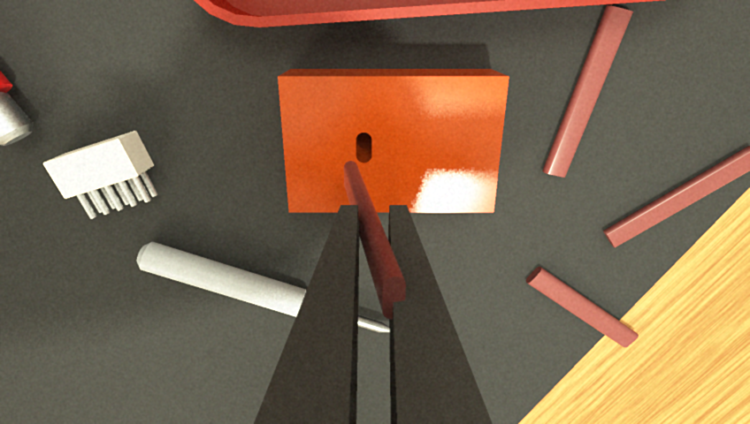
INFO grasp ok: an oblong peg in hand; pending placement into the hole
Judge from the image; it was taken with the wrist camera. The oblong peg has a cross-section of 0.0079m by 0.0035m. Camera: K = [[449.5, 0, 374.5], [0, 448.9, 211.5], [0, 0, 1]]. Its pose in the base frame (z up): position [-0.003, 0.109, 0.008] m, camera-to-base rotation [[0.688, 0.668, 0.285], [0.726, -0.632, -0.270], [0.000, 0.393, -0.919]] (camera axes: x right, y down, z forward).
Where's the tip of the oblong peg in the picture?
(350, 175)

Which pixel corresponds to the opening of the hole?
(363, 147)

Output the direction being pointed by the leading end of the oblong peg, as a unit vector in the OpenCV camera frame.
[-0.17, -0.43, 0.89]

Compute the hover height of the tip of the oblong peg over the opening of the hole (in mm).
17.5

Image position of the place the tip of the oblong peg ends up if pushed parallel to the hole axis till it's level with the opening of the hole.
(353, 156)

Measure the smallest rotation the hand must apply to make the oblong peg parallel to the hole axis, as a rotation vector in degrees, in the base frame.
[5, -9, 0]

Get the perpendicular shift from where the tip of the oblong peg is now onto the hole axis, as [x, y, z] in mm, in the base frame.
[0.2, 3.9, 0.0]

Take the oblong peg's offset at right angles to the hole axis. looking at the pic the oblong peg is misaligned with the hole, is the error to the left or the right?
to the left

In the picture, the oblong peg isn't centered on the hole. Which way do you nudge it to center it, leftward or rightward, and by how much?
Rightward, 2.6 mm

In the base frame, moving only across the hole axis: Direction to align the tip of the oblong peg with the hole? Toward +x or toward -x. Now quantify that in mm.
0.2 mm +x

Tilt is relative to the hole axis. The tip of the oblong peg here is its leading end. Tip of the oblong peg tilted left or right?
Left

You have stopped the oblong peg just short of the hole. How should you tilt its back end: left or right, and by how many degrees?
Left, 10°

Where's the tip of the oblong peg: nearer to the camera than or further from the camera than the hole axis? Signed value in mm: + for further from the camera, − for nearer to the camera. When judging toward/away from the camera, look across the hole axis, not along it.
2.9

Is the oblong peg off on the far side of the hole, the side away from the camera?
Yes

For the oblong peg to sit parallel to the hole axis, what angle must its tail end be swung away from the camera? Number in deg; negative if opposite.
-1

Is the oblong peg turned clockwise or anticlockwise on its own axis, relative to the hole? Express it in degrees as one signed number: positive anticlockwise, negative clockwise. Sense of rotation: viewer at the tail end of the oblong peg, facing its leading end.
0
